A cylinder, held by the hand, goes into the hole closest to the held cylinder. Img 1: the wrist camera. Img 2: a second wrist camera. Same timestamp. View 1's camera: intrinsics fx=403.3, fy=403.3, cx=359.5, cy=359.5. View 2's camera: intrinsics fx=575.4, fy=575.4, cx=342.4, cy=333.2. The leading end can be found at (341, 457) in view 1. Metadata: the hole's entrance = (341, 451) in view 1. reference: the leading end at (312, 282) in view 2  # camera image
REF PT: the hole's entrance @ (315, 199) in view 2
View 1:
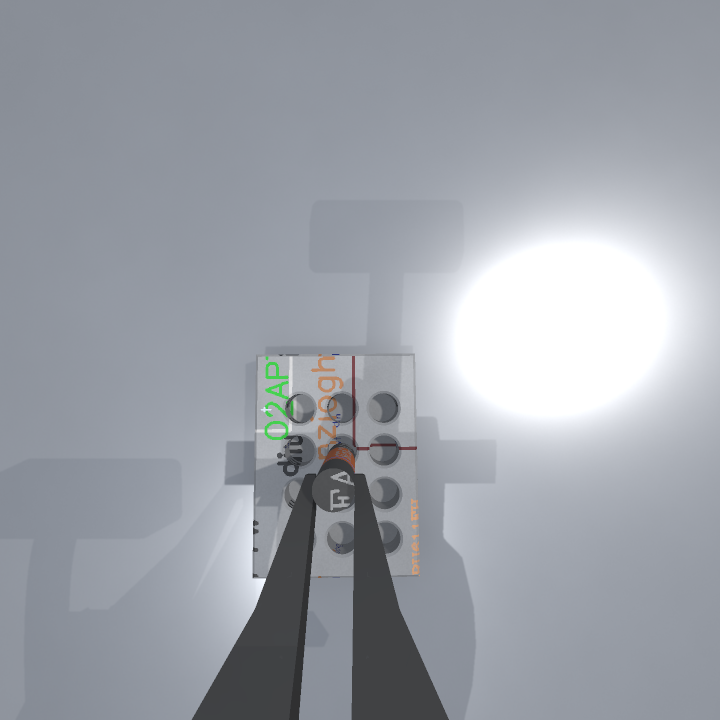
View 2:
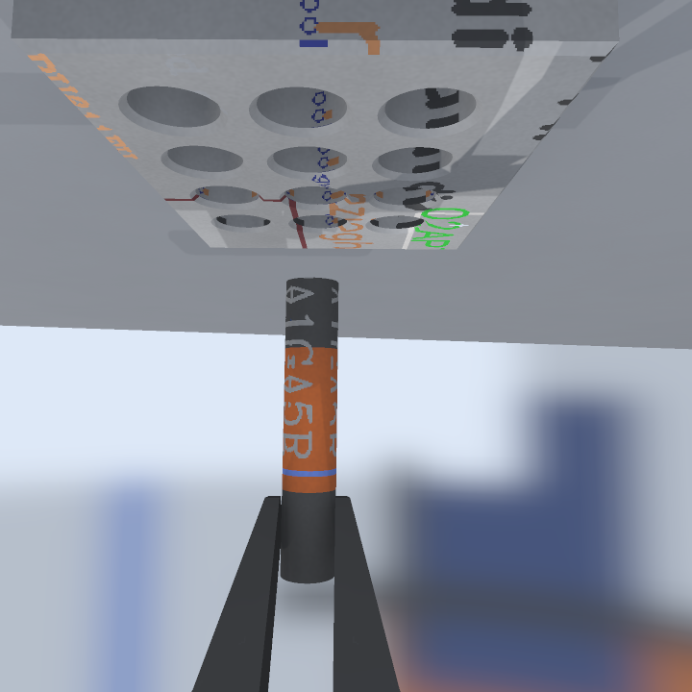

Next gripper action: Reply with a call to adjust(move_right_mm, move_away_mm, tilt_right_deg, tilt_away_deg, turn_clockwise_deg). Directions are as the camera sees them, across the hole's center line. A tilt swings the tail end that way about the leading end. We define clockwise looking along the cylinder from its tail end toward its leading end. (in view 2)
adjust(0.4, 0.0, 0, 0, 0)
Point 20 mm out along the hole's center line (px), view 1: (339, 458)
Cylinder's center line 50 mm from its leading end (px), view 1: (334, 486)
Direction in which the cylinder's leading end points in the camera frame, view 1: [-0.01, 0.10, 1.00]
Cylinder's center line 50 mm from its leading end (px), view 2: (308, 551)
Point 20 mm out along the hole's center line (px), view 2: (314, 301)
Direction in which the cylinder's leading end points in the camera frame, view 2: [0.01, -0.99, 0.10]
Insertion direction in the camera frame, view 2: [0.01, -1.00, 0.10]
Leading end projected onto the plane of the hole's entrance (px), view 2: (313, 199)
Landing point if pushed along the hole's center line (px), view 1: (342, 451)
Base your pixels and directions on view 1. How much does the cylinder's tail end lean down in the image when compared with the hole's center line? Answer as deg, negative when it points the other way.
0
